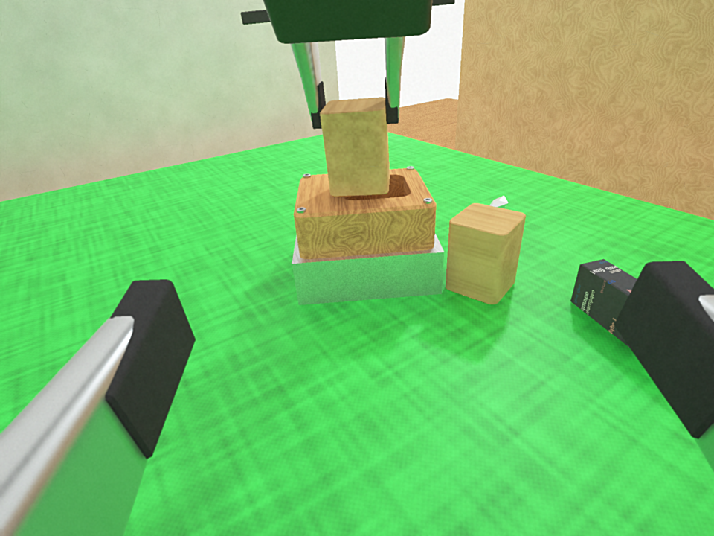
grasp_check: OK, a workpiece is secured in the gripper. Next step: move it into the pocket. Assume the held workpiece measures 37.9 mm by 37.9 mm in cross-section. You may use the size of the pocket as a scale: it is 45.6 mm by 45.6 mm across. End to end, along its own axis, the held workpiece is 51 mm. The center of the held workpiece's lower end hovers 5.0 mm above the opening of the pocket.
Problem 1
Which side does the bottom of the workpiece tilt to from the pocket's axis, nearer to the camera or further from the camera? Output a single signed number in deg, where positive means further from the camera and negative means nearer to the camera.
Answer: +1.3
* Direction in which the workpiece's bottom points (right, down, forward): [0.08, 0.84, 0.53]
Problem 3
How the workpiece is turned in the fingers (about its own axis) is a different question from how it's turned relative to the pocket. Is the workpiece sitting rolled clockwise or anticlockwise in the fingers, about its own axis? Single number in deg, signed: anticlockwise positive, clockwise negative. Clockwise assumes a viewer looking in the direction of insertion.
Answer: 0.0
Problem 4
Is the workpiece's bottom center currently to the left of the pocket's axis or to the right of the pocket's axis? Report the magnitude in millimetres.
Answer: Left, 9.4 mm
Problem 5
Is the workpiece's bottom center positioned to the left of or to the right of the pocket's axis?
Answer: Left
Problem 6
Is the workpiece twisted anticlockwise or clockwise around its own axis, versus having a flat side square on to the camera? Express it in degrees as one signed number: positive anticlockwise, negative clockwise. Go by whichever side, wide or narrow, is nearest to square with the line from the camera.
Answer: -6.3
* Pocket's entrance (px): (375, 186)
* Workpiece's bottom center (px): (361, 184)
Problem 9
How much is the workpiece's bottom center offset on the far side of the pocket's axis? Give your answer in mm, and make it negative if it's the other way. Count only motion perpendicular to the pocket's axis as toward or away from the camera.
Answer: -9.0
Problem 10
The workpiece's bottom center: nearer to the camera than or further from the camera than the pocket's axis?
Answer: Nearer
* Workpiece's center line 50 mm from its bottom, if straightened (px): (356, 106)
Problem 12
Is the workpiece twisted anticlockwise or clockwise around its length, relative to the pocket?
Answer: Clockwise
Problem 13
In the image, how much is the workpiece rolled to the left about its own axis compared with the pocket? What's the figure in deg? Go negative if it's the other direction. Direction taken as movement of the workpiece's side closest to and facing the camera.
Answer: +8.3
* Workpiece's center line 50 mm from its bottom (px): (354, 106)
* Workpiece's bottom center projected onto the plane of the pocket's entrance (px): (361, 191)
